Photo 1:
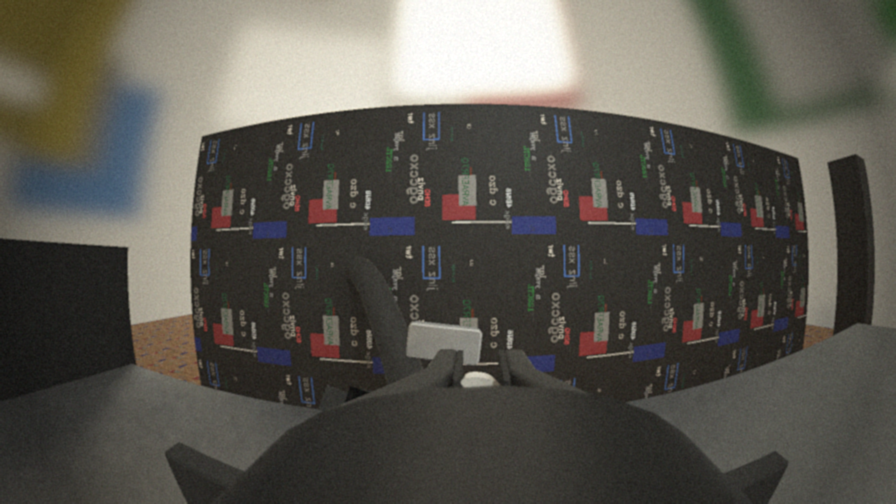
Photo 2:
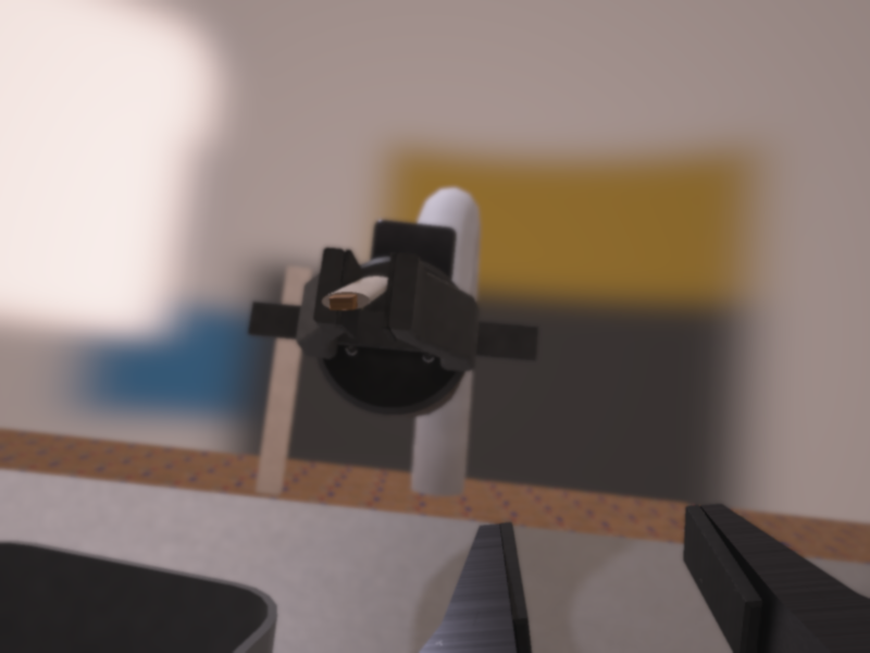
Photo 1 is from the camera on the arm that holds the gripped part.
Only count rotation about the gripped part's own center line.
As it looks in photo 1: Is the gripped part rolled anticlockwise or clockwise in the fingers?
Clockwise
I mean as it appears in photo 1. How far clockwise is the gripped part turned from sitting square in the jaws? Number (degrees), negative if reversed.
6.7
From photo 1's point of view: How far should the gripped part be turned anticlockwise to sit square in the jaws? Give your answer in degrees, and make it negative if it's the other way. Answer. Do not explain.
6.7
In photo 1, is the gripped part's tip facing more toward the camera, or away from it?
Away
